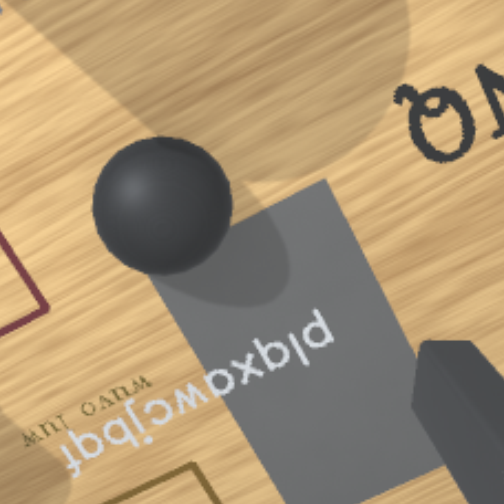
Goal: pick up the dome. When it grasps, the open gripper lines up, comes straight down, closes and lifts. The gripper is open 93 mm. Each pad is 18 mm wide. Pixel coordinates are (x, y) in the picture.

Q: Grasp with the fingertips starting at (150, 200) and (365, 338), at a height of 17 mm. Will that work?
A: No.
